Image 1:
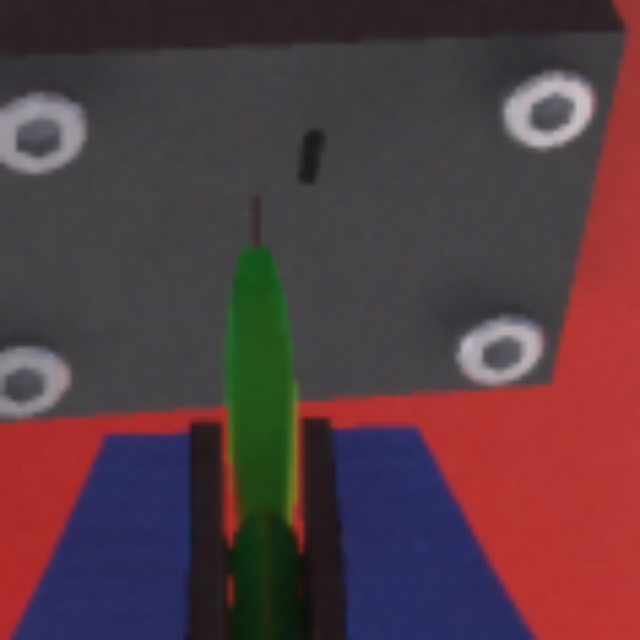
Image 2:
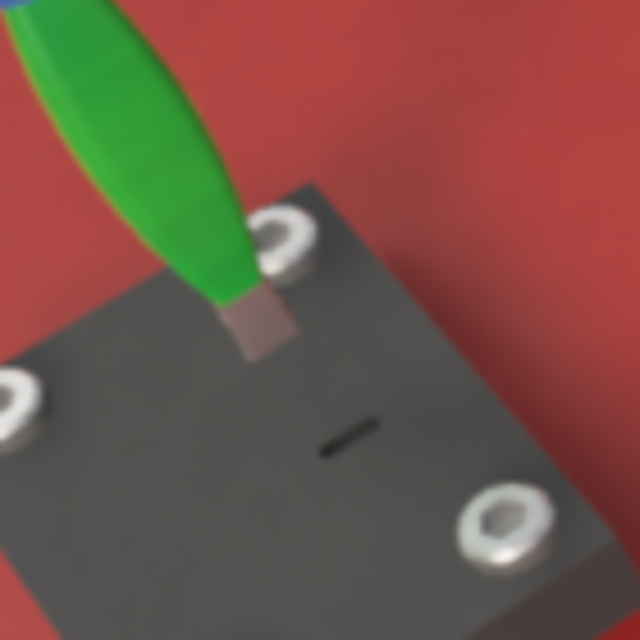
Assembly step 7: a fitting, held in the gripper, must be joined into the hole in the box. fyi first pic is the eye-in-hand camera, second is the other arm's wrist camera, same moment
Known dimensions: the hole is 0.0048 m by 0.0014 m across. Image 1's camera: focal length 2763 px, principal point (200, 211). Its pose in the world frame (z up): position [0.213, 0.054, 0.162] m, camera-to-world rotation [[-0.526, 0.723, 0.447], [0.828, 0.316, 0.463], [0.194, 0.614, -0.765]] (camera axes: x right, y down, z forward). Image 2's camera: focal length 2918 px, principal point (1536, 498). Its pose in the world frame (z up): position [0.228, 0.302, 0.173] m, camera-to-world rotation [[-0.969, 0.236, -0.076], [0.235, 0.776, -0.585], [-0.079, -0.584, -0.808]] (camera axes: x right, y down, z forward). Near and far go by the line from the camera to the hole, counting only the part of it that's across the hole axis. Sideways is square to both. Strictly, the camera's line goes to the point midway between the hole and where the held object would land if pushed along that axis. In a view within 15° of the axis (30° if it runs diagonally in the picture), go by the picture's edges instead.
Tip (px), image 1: (254, 219)
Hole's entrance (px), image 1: (311, 157)
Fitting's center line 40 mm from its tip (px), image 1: (267, 622)
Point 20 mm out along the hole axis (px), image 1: (378, 336)
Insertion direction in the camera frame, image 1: [-0.19, -0.61, 0.77]
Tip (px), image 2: (274, 344)
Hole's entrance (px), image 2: (349, 436)
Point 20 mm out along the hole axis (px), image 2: (230, 260)
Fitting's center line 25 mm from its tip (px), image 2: (96, 69)
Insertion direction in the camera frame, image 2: [0.08, 0.58, 0.81]
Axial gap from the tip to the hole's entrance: 6.3 mm
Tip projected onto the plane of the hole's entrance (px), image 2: (310, 397)
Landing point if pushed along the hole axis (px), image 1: (236, 165)
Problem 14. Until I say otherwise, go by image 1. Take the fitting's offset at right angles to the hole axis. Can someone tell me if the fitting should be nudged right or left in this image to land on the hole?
It should be nudged right.
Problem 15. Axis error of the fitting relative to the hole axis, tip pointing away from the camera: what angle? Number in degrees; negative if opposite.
+6
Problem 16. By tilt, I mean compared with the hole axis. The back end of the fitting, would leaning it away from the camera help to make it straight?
Yes
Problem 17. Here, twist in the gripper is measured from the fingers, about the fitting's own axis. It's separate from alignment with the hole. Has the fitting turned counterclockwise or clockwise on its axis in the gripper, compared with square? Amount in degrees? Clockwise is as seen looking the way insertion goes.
0°
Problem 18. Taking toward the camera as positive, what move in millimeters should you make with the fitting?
-1.7 mm
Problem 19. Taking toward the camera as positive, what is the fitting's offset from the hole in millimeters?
1.7 mm
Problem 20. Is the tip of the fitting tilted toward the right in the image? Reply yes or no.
yes
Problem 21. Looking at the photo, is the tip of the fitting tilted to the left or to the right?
To the right.
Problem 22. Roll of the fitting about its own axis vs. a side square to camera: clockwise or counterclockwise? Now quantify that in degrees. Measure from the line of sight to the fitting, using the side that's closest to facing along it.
Unclear from this view: probably between 5° clockwise and 24° counterclockwise. A closer look or another angle would help.
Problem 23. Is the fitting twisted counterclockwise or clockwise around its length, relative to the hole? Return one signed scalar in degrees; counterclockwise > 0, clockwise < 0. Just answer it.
+7
